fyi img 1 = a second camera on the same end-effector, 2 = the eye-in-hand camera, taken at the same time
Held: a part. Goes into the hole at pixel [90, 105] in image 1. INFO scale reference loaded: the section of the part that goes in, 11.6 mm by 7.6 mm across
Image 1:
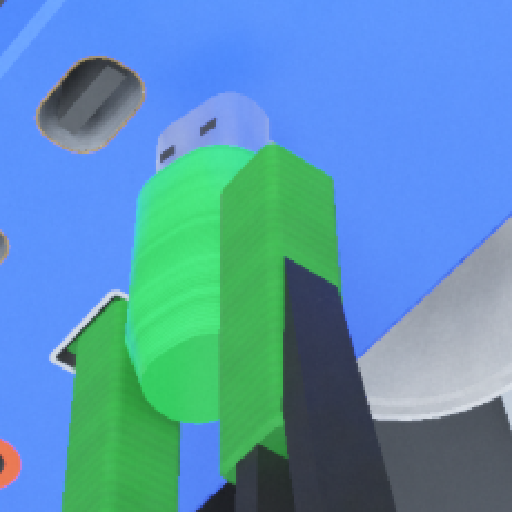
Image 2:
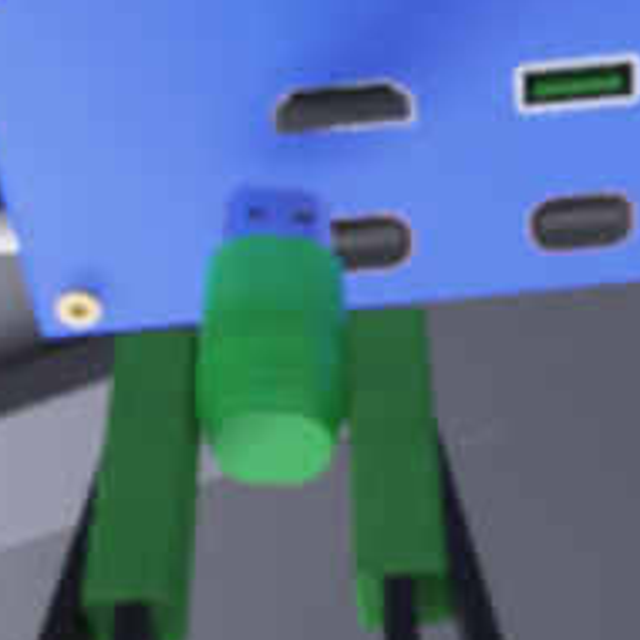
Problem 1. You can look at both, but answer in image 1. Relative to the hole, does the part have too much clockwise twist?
Yes.
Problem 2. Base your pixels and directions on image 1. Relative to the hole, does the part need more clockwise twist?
No.
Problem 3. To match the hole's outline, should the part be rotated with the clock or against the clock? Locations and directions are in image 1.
against
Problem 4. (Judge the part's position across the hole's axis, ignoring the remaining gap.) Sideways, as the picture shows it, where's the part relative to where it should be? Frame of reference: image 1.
Too far right
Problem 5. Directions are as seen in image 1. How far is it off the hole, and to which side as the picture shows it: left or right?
13 mm to the right
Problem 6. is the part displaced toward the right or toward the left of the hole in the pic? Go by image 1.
toward the right
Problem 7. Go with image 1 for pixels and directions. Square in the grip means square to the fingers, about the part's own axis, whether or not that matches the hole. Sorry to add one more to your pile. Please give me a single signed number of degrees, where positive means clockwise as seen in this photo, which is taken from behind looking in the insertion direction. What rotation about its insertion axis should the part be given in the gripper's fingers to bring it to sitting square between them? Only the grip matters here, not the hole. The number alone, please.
-14
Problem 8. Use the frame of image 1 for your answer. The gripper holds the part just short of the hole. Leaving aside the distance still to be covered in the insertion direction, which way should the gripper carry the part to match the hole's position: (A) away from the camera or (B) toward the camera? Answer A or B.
A
